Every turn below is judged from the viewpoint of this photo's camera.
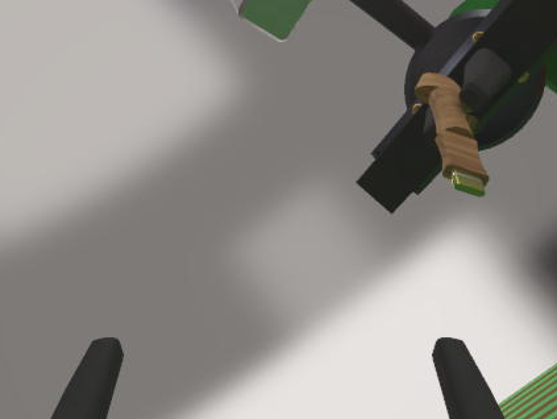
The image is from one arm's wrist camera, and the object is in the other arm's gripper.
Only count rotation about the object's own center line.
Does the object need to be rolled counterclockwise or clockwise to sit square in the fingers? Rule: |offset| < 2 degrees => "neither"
Clockwise
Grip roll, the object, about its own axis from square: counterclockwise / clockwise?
Counterclockwise
